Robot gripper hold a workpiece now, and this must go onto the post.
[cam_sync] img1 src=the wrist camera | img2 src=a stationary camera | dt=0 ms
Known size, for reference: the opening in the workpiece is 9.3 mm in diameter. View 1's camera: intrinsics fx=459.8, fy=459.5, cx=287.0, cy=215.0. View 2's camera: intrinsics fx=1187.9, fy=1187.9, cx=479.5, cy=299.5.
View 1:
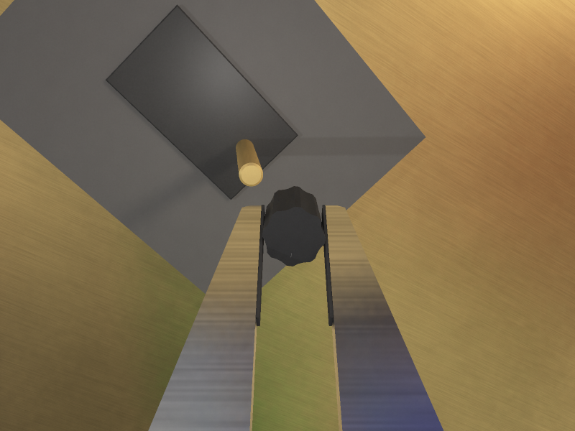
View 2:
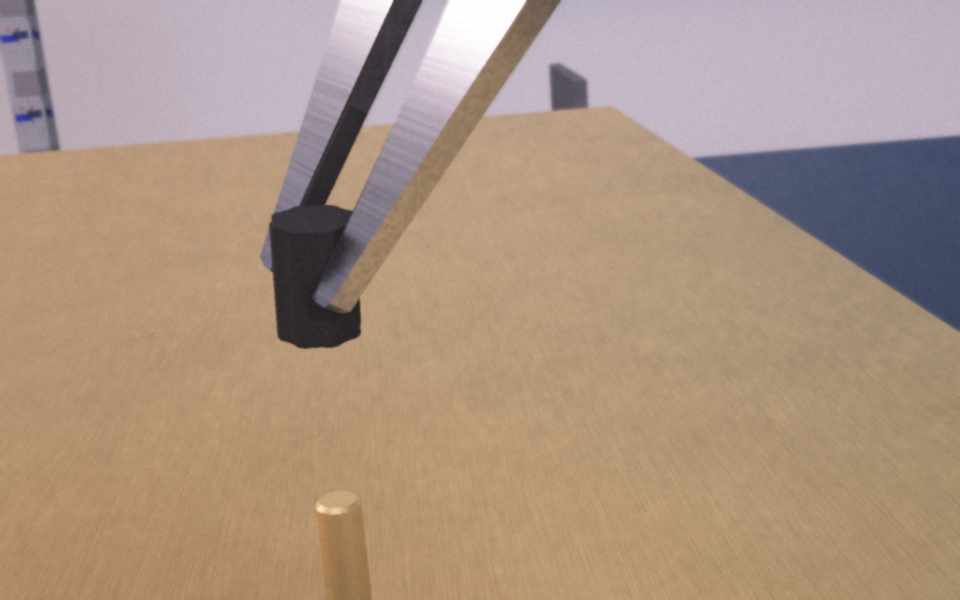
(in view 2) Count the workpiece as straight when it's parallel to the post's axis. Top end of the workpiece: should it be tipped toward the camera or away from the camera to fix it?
away
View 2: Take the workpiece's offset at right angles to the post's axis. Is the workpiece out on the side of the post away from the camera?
Yes
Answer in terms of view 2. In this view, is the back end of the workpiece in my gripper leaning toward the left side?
No
